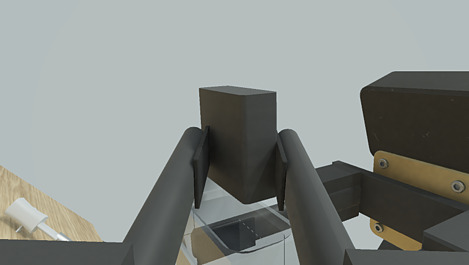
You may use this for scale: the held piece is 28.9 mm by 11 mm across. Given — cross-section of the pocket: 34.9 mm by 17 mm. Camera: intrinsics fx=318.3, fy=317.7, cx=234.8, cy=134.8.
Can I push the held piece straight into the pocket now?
Yes. It's lined up and straight, so guide it straight in.
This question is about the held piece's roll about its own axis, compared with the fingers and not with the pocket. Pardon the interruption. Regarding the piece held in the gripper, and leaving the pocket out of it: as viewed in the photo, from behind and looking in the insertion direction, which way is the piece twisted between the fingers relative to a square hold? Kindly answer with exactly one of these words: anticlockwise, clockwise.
anticlockwise
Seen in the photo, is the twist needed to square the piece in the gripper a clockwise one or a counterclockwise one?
It's a clockwise twist.
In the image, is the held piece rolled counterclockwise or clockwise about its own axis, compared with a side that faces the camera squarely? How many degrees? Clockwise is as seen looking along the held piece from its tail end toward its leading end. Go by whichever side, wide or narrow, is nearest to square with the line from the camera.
Counterclockwise, 28°
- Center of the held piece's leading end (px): (236,183)
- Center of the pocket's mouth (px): (234,214)
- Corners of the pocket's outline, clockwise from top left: (188,199), (232,189), (291,231), (236,250)
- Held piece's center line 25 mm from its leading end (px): (234,102)
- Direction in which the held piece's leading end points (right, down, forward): [0.03, 0.97, 0.23]
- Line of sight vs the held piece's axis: 68°
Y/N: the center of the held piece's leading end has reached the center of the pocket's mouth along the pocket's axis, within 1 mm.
No
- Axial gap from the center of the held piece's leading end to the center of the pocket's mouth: 9.2 mm
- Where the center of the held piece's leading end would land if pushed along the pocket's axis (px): (237,211)
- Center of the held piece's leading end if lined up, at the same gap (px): (233,186)
